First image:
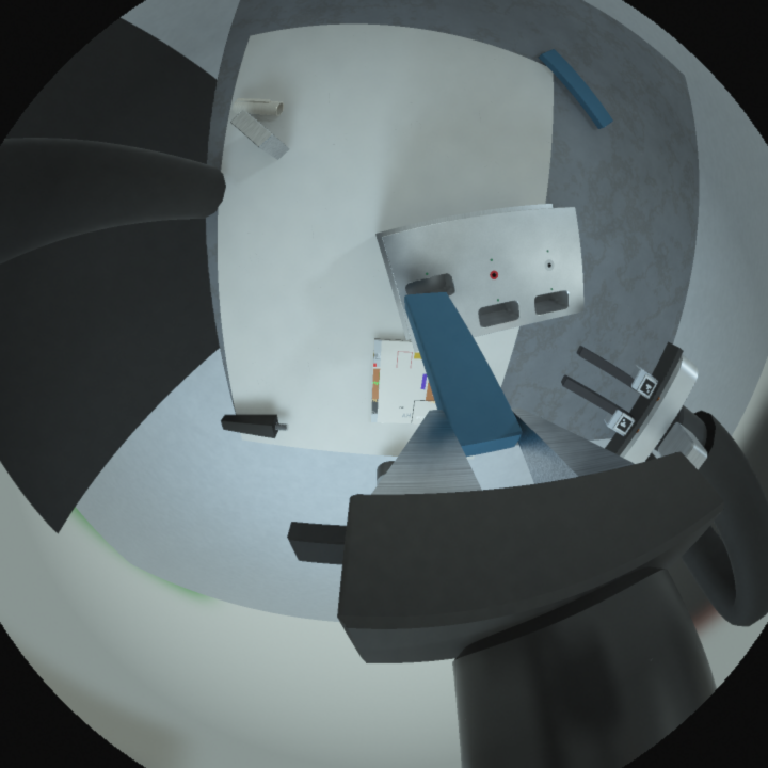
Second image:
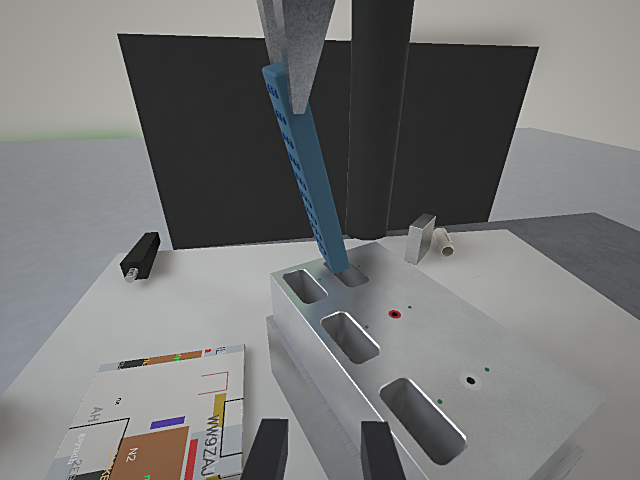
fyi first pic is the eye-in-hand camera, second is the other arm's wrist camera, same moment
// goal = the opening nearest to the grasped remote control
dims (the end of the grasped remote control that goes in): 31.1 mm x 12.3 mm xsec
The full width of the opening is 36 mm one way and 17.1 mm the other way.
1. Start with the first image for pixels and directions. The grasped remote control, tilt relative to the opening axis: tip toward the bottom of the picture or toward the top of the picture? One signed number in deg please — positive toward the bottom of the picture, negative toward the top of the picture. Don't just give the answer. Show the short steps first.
Tip at (425, 300)
50 mm back along its center line: (445, 341)
If it were straight, that would be at (439, 320)
The difference has a component of 22.7 px toward the bottom of the picture
At about 1.66 px/mm, that's 22.7 / 1.66 = 13.7 mm
Its rear end leans asin(13.7 / 50) = 16° that way, so its tip points toward the top of the picture
=> -16
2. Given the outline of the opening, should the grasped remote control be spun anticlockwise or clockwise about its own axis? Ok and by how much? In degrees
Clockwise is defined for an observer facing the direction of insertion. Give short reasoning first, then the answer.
Across its tip, its midline runs from (405, 301) to (444, 298)
Matched to the opening, that would run from (406, 305) to (444, 295)
So it's rolled about 12° clockwise
=> anticlockwise, 12°
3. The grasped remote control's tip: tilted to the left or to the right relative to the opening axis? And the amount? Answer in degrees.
left, 6°
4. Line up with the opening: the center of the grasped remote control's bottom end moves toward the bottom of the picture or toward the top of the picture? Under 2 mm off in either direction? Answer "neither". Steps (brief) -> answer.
Tip at (425, 300), opening at (430, 289)
Gap along the axis ≈ 8.2 mm
Pushed straight in, it lands at (423, 297)
Its miss has a component of 8.9 px toward the bottom of the picture
Scale that way ≈ 1.3 px/mm
Offset = 8.9 / 1.3 = 6.8 mm
=> up
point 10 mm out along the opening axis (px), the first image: (432, 291)
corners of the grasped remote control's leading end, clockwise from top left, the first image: (405, 295), (445, 292), (444, 304), (405, 307)
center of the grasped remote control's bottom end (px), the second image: (334, 258)
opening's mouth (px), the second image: (345, 271)
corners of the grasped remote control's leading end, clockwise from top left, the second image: (320, 250), (333, 245), (349, 268), (335, 274)
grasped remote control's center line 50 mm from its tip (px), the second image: (316, 198)
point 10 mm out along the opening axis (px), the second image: (345, 258)
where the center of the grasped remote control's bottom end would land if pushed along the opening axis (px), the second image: (333, 268)
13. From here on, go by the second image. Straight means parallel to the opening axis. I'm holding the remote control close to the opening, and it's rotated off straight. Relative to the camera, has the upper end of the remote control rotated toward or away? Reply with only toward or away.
toward
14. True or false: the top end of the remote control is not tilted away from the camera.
True
